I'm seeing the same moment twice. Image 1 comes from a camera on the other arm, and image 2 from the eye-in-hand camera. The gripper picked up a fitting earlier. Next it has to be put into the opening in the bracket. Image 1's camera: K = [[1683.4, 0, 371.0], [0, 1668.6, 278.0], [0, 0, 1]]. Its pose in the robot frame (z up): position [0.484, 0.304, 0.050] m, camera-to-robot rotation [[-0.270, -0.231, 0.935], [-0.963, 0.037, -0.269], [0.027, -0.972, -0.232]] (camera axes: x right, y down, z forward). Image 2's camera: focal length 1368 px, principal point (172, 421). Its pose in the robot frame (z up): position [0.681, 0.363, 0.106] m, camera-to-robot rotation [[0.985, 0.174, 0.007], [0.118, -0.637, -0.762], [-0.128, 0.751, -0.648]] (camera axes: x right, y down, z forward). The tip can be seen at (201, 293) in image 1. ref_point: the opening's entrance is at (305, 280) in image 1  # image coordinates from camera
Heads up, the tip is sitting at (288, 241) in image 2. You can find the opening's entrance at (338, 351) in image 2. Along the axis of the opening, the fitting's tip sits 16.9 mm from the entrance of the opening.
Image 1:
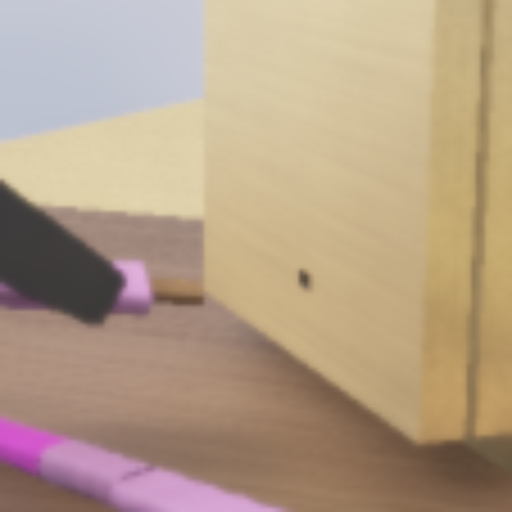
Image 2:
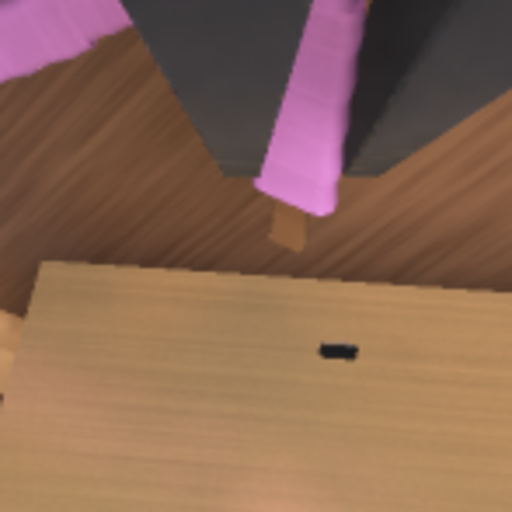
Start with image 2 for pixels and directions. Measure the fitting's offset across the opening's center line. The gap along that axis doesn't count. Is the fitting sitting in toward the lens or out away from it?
in
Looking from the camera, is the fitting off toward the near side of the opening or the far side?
Near side
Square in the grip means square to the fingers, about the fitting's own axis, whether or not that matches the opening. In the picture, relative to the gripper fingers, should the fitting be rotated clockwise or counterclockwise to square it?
It should be rotated counterclockwise.
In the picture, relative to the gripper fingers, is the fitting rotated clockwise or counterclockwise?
It's rotated clockwise.
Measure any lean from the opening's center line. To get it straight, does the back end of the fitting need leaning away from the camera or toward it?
Away from the camera
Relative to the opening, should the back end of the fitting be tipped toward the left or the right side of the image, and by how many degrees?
Toward the left side, 3 degrees
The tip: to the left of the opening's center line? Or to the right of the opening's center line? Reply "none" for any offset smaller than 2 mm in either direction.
Left
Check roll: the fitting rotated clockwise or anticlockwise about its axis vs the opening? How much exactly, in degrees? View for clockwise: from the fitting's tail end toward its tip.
Unclear from this view: probably between 34 degrees clockwise and 3 degrees anticlockwise. I'd look again from closer, or from another side.
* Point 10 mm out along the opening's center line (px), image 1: (235, 285)
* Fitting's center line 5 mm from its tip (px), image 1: (163, 290)
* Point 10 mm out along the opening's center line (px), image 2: (344, 287)
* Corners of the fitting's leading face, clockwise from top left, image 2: (277, 229), (307, 242), (299, 253), (269, 239)
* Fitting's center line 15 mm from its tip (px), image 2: (301, 137)
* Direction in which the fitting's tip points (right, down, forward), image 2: [-0.01, 0.55, 0.83]
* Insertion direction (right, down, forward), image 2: [0.03, 0.66, 0.75]
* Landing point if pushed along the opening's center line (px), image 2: (282, 353)
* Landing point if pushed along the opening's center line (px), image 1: (323, 283)
